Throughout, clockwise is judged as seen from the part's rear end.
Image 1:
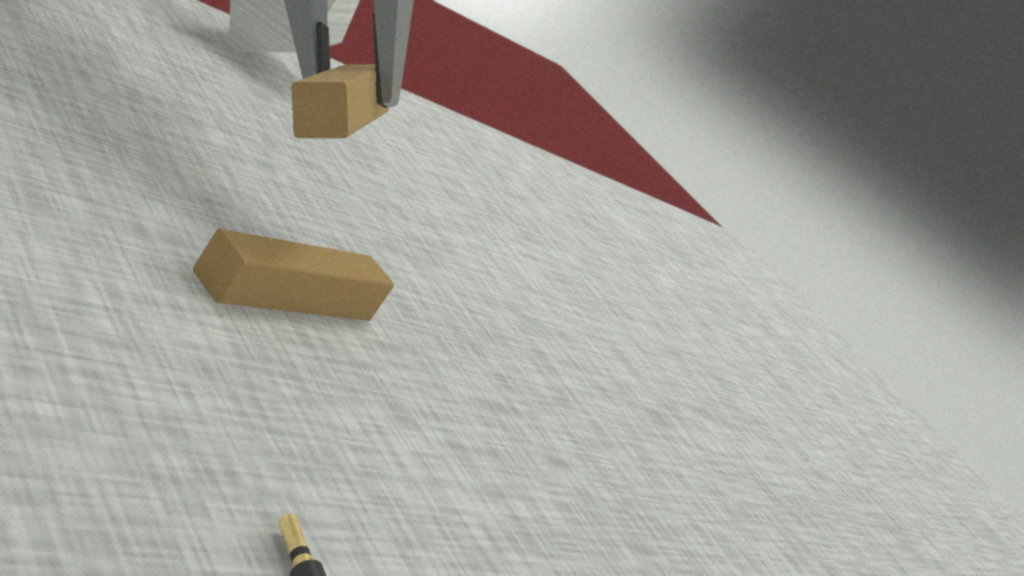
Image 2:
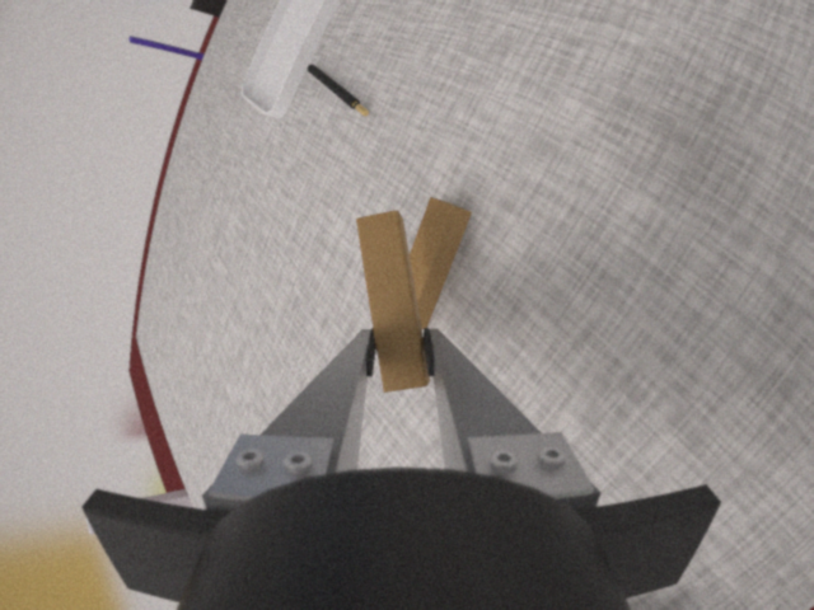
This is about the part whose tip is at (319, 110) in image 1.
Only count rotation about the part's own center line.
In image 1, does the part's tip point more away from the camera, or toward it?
toward
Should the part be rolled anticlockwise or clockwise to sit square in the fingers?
clockwise
